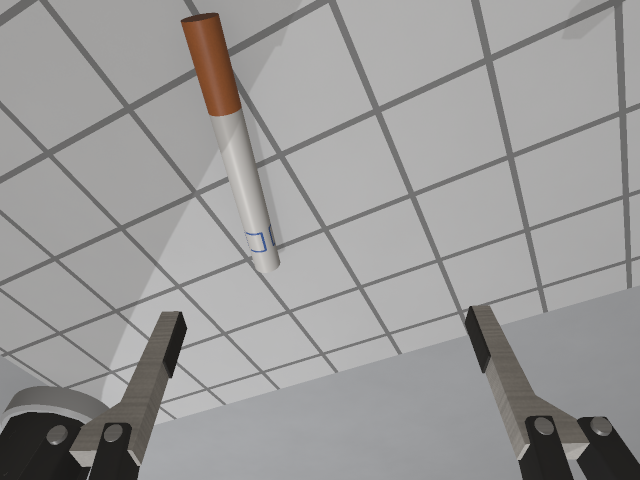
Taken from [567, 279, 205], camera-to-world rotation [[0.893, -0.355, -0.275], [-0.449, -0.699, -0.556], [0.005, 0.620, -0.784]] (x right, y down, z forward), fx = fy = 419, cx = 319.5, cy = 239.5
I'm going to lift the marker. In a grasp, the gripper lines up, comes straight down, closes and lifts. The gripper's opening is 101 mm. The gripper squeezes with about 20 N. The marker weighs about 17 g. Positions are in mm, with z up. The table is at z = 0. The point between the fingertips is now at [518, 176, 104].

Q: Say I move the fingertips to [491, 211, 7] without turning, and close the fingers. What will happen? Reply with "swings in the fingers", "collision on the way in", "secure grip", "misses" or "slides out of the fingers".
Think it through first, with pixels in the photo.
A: Open fingertips: [146, 148] and [343, 144]
Their height above the table: 7 mm
Way in: clear.
The fingers overlap it by 10 mm from their tips.
Width at the pads: 15 mm
Once gripped, the pads press on it head-on.
Weight: about 17 g
Center of mass: [240, 164], 9 mm horizontally from the middle of where it's gripped
The pads can hold that.
Answer: secure grip

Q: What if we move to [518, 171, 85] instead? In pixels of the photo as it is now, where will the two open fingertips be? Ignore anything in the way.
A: [203, 288] and [455, 283]
